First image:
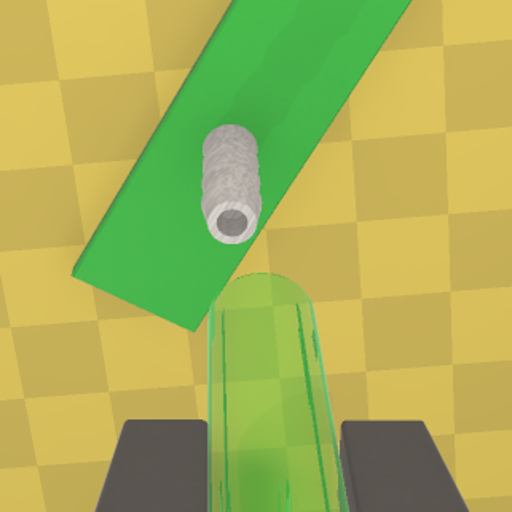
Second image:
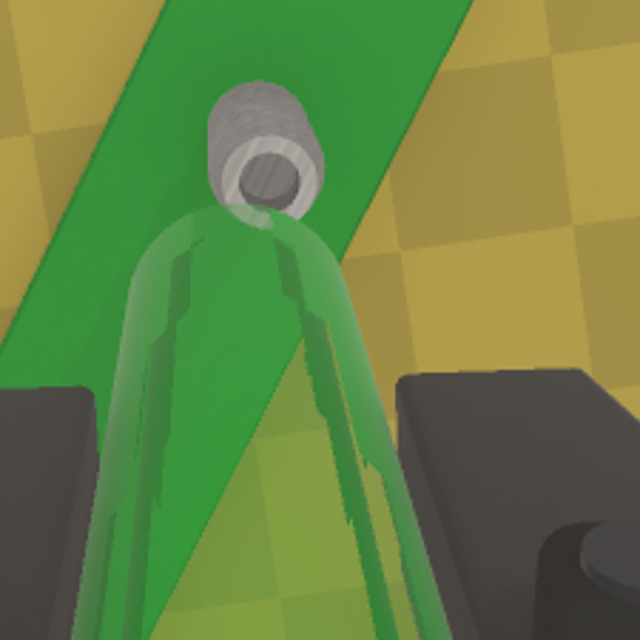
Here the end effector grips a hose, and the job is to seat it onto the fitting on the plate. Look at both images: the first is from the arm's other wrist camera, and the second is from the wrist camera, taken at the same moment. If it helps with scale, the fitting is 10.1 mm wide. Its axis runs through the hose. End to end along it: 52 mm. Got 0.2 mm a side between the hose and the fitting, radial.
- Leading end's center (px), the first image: [261, 318]
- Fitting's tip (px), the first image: [232, 223]
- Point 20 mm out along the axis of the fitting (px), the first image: [234, 305]
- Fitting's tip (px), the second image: [269, 182]
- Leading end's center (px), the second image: [238, 308]
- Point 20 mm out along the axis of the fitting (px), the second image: [283, 244]
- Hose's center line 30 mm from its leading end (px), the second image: [252, 542]
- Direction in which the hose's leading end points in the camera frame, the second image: [0.04, -0.16, 0.99]
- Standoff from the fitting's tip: 26 mm
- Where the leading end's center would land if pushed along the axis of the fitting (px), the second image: [229, 214]
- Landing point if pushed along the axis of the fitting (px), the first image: [253, 209]
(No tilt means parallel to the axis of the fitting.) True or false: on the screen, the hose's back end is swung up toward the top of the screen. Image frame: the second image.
False
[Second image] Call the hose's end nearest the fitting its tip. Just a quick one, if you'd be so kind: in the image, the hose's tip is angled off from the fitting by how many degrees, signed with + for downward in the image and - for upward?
-2°
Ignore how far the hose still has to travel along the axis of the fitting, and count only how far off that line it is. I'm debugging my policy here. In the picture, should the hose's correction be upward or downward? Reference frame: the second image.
Upward
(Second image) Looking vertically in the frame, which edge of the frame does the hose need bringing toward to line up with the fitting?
The top edge
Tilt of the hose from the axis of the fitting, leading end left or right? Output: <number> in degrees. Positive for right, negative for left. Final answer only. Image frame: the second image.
0
